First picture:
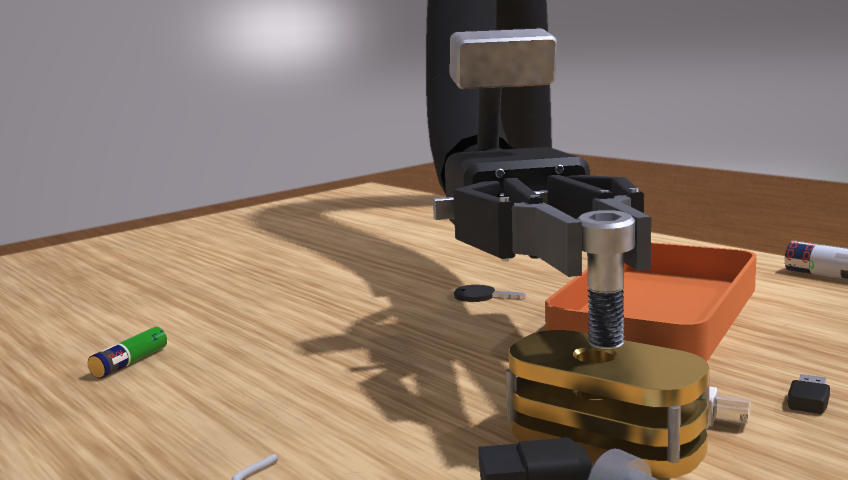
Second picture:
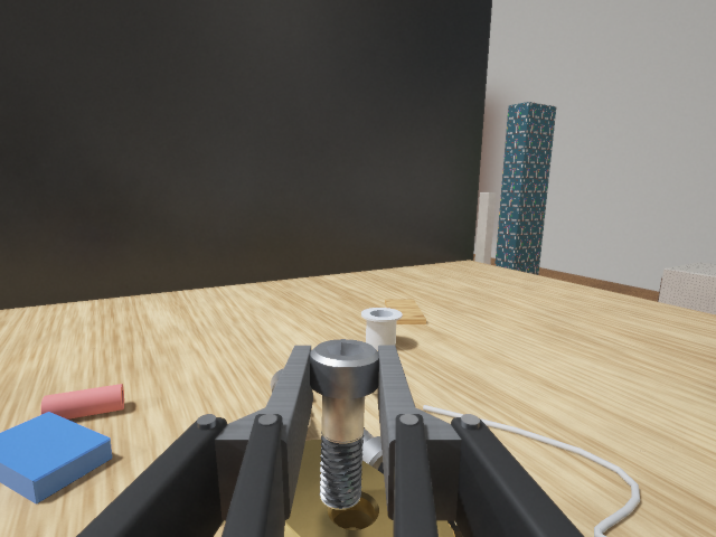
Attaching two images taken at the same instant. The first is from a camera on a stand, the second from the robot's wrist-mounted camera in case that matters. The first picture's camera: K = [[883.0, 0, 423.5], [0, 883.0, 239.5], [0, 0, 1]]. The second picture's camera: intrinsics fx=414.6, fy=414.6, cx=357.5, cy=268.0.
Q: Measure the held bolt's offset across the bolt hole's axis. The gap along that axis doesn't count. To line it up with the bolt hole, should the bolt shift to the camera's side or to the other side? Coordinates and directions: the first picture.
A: the camera's side
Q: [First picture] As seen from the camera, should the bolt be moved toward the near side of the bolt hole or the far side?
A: near
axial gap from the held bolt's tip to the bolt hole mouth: 5 mm
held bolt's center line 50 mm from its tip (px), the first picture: [605, 235]
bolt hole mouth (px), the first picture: [595, 354]
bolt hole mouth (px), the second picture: [353, 509]
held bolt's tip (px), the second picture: [340, 496]
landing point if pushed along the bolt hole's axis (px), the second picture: [340, 507]
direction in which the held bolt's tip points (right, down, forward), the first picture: [0.07, 0.96, 0.29]
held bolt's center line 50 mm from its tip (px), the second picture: [344, 371]
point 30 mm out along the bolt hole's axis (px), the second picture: [354, 438]
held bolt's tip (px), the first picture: [606, 342]
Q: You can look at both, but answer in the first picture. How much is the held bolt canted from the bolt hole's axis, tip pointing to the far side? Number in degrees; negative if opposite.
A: 3
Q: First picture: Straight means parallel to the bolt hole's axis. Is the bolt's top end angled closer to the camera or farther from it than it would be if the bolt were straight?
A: It's angled closer to the camera.
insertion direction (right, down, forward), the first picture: [0.05, 0.97, 0.25]
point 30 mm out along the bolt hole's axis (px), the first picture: [594, 290]
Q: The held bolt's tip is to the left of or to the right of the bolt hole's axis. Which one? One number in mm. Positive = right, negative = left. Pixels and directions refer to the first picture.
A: 5
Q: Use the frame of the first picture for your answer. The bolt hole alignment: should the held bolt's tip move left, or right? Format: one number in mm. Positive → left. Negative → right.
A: 5
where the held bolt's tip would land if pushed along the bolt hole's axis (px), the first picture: [606, 353]
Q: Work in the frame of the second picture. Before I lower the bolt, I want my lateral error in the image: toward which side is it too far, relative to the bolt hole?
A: The left.
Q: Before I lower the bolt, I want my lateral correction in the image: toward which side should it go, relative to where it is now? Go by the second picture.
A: The right.
